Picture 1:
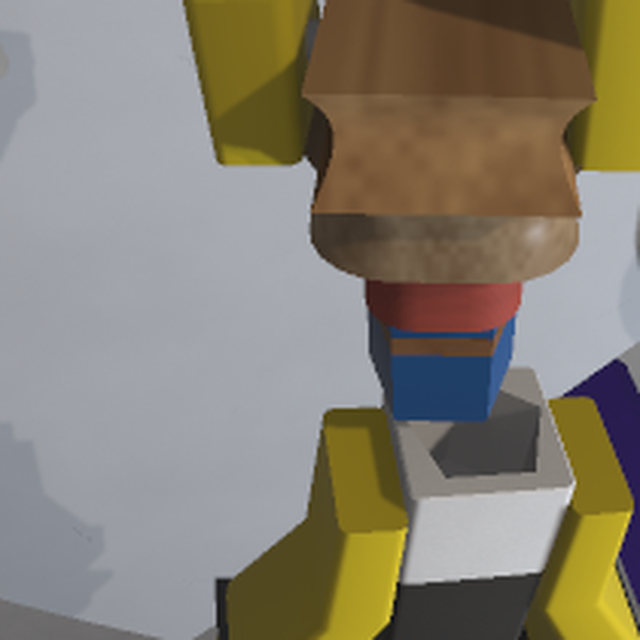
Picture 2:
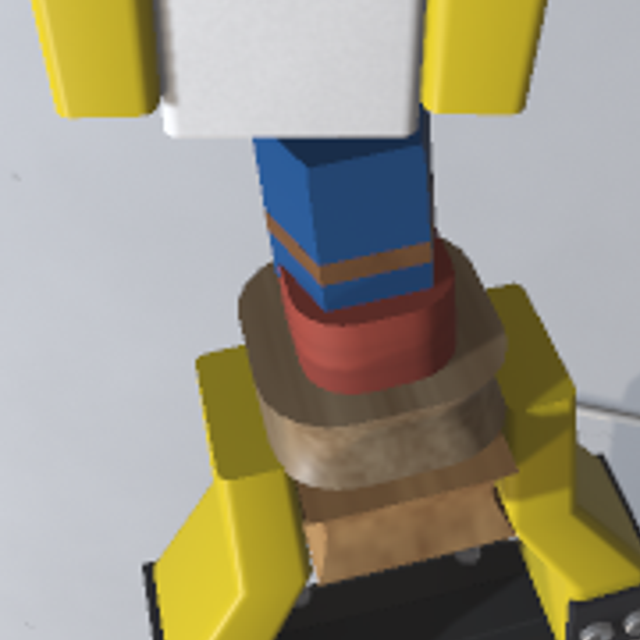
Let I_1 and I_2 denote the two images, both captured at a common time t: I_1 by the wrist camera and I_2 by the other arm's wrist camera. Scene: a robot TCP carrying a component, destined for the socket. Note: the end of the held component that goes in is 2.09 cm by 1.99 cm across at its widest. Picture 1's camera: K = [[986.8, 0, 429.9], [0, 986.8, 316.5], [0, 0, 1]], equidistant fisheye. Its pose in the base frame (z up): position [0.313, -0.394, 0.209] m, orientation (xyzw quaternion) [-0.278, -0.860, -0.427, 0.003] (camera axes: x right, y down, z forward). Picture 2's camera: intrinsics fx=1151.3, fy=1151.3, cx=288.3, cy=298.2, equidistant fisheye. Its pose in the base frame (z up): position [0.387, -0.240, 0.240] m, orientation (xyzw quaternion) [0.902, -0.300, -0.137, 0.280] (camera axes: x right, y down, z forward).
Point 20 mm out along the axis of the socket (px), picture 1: (500, 328)
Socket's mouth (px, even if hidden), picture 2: (290, 70)
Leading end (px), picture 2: (346, 114)
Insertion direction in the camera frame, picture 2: [-0.01, -0.74, -0.67]
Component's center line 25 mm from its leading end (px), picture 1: (443, 240)
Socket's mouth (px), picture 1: (477, 427)
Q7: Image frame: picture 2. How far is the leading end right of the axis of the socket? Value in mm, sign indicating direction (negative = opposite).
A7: 6.0
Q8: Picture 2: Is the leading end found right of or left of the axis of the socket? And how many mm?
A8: 6.0 mm right
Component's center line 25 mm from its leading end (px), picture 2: (364, 281)
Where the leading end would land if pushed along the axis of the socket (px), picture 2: (347, 55)
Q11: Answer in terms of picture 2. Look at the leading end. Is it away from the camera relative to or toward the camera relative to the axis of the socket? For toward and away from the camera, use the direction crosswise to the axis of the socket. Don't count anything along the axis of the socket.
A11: Away
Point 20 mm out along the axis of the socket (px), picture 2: (291, 219)
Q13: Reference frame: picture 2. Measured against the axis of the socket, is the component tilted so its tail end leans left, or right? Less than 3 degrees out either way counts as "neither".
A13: Right
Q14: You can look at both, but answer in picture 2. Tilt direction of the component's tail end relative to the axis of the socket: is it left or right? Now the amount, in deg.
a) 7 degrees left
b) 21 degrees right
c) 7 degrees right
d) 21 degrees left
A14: c
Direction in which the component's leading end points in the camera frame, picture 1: [-0.01, 0.75, 0.67]
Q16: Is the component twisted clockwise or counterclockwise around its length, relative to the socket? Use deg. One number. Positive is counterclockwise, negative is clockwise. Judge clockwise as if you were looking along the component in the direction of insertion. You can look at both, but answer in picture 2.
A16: -11
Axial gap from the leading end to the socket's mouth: 7.7 mm
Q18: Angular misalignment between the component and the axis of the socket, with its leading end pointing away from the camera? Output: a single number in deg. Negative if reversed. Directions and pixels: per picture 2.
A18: 0
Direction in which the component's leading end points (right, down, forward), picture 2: [-0.12, -0.73, -0.67]
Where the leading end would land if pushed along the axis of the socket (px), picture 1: (434, 414)
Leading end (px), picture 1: (440, 378)
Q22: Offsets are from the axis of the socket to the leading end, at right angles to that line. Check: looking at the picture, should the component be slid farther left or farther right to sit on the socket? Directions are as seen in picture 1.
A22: Farther right
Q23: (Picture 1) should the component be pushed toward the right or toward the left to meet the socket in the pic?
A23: toward the right
